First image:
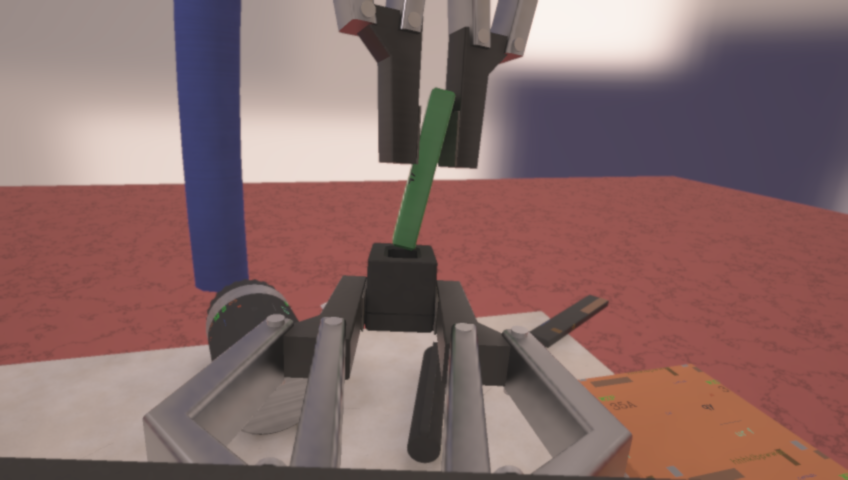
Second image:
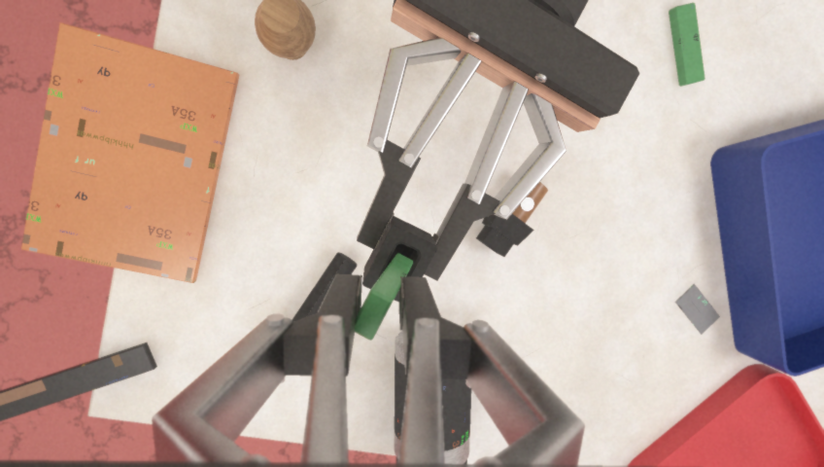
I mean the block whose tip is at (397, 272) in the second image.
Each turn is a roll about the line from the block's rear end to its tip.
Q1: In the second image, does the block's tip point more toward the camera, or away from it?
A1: Away

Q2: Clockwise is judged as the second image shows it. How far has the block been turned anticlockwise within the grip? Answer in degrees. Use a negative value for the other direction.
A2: -24

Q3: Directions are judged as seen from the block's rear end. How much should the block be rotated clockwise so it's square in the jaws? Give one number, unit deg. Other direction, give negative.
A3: -24
